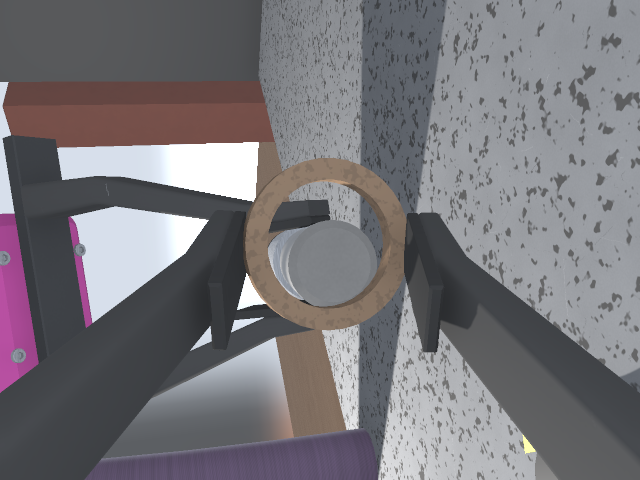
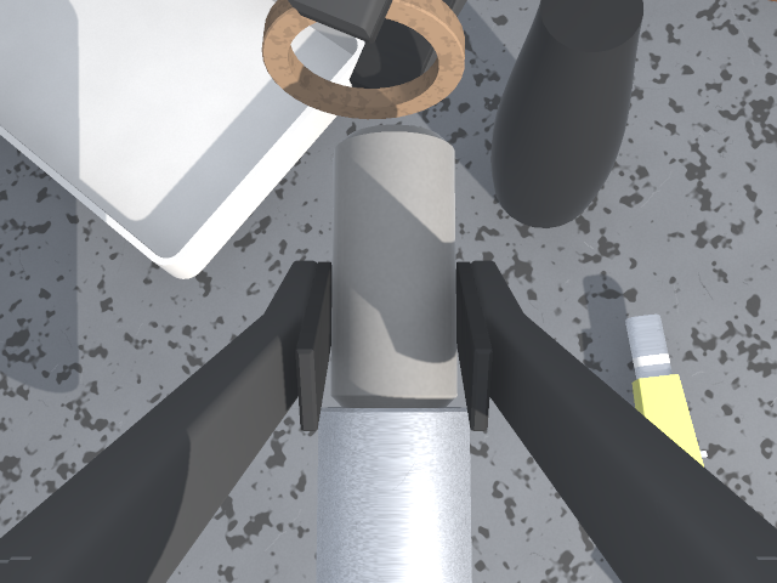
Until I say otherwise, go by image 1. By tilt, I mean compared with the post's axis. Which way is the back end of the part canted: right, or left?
It's canted right.
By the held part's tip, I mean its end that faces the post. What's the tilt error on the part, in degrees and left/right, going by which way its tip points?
10° left
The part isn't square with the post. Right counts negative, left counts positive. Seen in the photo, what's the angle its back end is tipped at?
-10°
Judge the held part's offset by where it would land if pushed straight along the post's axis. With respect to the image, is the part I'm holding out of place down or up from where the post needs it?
up
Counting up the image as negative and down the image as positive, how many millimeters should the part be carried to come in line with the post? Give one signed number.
+4.9 mm
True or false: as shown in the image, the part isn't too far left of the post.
False
